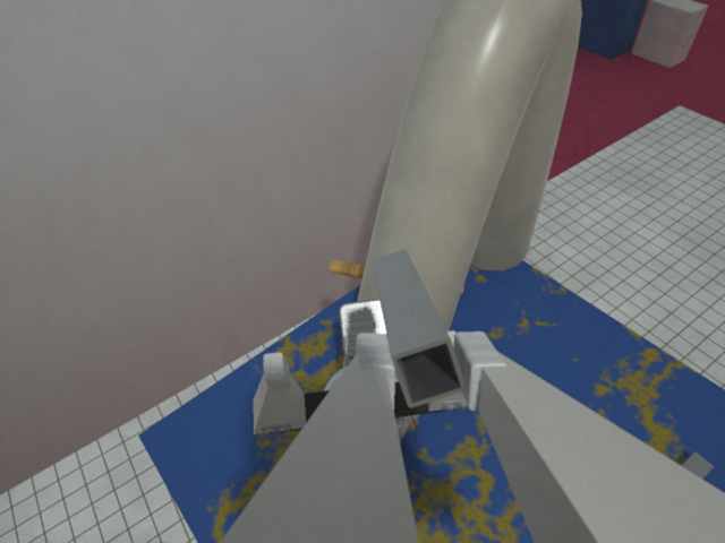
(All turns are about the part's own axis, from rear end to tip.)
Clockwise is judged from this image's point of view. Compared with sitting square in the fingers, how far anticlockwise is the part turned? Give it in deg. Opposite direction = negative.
19
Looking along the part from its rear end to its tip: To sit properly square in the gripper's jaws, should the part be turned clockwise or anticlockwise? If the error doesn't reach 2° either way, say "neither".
clockwise
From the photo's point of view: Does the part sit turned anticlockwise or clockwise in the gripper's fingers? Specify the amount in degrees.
anticlockwise, 19°
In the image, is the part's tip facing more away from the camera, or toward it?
away
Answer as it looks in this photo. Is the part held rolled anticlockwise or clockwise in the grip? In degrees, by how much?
anticlockwise, 19°
